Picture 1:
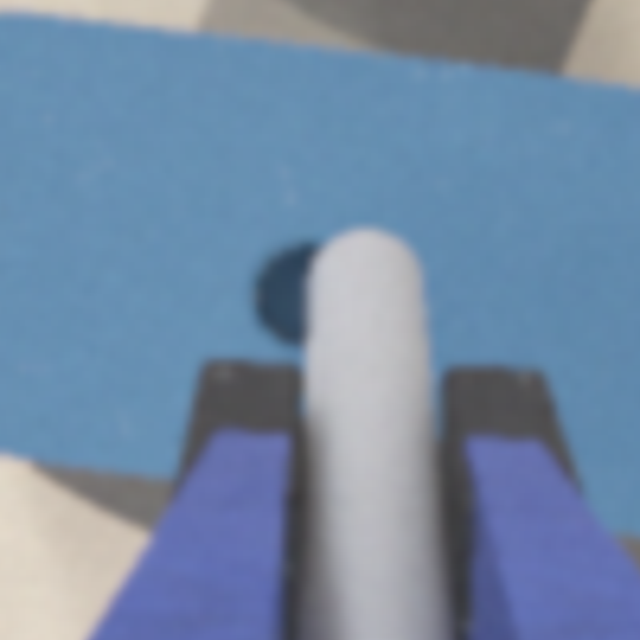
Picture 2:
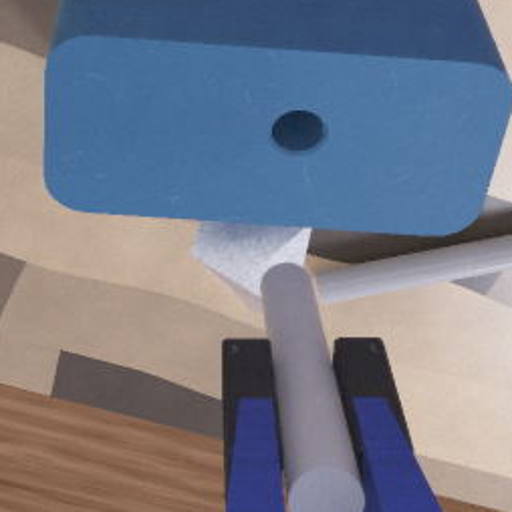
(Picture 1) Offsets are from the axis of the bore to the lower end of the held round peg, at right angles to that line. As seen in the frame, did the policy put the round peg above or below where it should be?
Above
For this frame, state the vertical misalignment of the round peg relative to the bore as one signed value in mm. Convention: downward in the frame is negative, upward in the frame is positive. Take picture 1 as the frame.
+1.9 mm
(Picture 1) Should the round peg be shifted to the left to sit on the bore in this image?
Yes
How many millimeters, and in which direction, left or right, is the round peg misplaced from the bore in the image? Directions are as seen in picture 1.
5.7 mm, right
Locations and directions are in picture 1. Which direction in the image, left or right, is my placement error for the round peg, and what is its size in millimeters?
Right, 5.7 mm
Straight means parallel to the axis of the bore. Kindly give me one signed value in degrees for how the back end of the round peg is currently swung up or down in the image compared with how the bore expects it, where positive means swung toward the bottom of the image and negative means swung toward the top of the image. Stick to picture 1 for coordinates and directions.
+21.9°
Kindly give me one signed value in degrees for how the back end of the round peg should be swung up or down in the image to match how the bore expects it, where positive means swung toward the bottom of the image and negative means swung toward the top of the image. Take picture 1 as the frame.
-21.9°
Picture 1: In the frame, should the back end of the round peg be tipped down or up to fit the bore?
up
